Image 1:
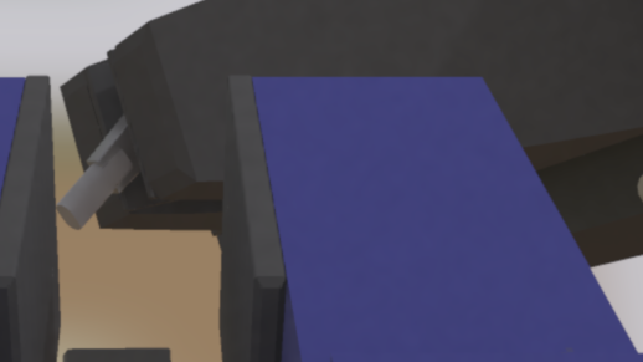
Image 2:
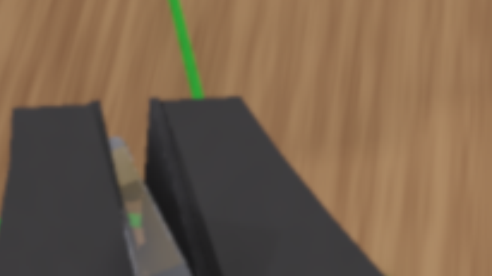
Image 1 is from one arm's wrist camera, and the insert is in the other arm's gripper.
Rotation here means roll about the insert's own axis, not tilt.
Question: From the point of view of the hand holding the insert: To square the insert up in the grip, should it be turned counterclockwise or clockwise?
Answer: Clockwise
